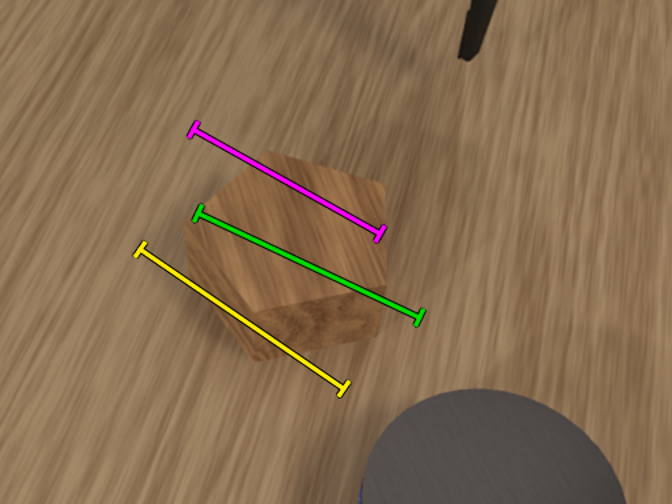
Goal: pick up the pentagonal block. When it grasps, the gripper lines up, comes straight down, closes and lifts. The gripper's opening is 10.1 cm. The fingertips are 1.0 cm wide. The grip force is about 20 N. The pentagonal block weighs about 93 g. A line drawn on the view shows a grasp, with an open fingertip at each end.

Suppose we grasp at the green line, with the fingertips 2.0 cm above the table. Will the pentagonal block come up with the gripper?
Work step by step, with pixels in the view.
Open fingertips: [198, 213] and [419, 317]
Way in: clear.
The fingers overlap it by 1.4 cm from their tips.
Width at the pads: 7.9 cm
Once gripped, the pads press on it head-on.
Weight: about 93 g
Center of mass: [293, 255], 0.5 cm horizontally from the middle of where it's gripped
The pads can hold that.
Answer: Yes.
